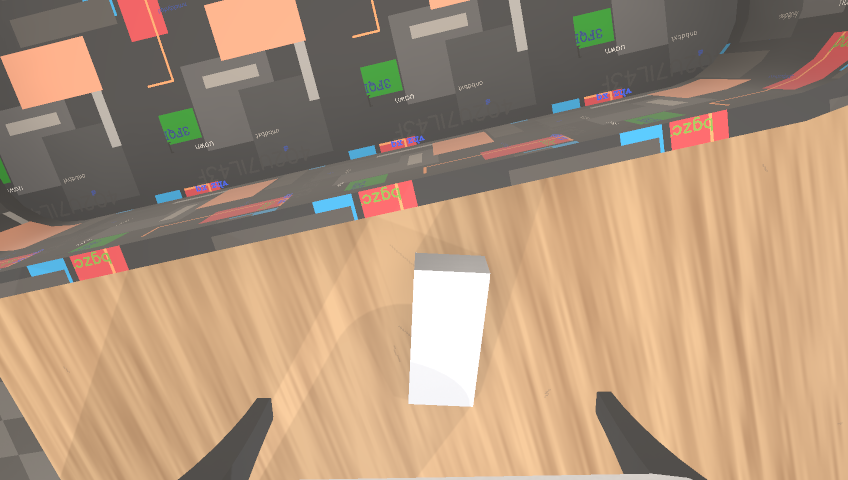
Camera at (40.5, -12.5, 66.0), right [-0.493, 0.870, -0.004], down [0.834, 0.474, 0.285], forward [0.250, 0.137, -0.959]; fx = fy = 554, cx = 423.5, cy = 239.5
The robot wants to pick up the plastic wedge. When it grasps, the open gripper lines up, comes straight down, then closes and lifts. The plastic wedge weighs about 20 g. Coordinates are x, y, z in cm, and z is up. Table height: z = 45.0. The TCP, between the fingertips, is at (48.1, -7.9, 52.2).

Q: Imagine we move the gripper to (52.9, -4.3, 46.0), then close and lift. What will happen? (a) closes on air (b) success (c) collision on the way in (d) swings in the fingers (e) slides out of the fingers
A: a

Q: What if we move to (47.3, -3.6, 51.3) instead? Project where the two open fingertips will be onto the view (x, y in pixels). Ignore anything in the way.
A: (417, 428) and (716, 423)

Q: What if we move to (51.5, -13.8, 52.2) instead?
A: (33, 406) and (355, 400)

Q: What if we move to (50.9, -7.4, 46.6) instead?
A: (291, 382) and (523, 377)

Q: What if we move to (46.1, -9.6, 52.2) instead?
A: (247, 322) and (587, 315)
